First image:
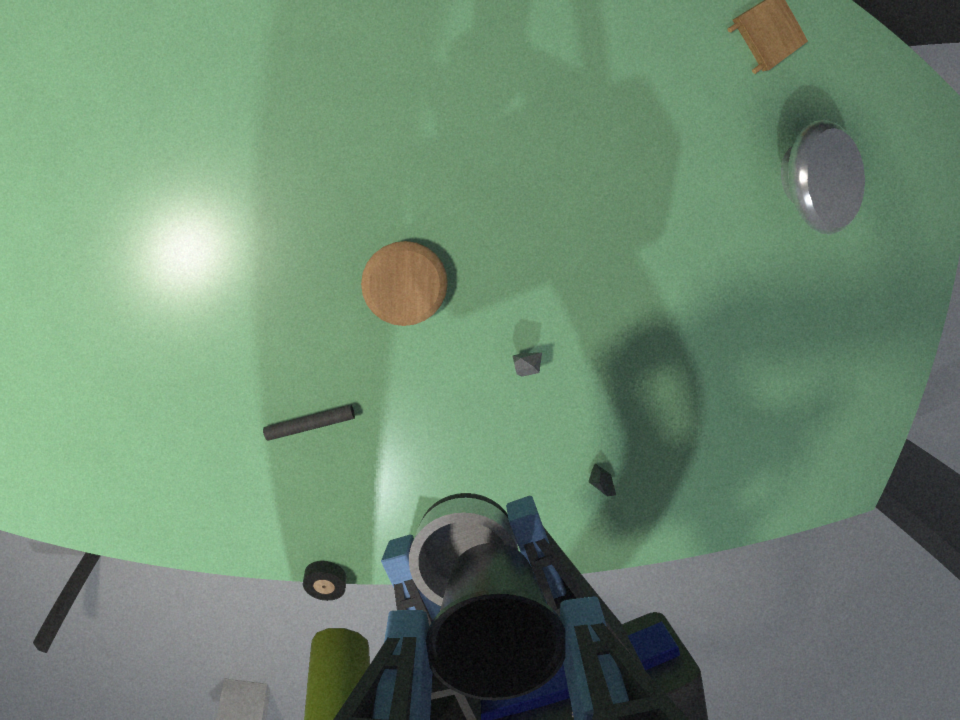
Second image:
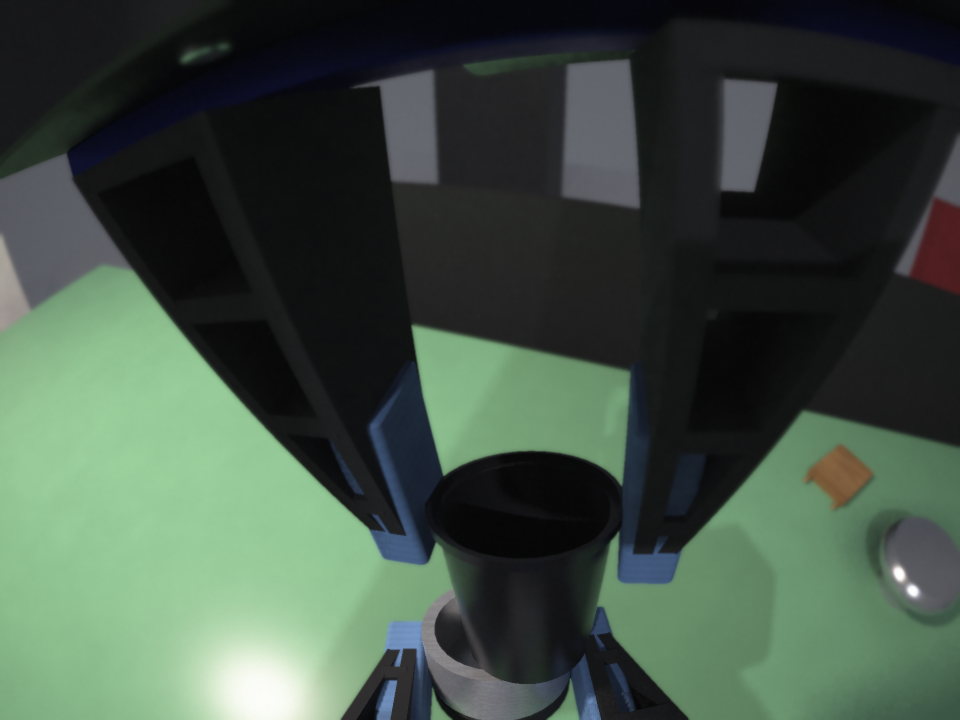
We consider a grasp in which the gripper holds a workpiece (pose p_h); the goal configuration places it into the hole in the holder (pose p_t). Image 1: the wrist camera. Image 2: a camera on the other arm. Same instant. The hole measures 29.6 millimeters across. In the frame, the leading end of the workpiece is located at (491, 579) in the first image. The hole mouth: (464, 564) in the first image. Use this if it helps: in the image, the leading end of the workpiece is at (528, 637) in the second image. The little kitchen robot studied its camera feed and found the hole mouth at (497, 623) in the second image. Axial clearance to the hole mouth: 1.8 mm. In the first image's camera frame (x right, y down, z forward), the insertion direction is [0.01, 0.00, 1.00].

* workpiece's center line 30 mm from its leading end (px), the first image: (495, 632)
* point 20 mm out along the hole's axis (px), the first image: (461, 592)
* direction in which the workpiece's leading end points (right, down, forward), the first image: [-0.01, -0.05, 1.00]
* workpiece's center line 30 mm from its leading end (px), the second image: (526, 535)
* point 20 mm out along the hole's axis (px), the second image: (492, 559)
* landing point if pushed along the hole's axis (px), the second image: (528, 642)
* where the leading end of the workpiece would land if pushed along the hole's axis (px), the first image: (491, 576)
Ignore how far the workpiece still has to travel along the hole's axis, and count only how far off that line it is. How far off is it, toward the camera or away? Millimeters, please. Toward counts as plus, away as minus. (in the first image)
-4.3 mm
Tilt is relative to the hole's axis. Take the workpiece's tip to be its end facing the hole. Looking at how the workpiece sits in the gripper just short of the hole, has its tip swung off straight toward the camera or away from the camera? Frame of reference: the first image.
Its tip has swung 3° toward the camera.
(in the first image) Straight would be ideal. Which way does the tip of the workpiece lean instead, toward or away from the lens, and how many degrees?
Toward the lens, 3°
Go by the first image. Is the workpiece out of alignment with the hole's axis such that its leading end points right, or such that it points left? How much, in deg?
left, 1°
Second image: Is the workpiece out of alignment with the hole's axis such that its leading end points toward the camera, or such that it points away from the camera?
away
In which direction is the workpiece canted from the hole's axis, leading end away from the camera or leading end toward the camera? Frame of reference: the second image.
away
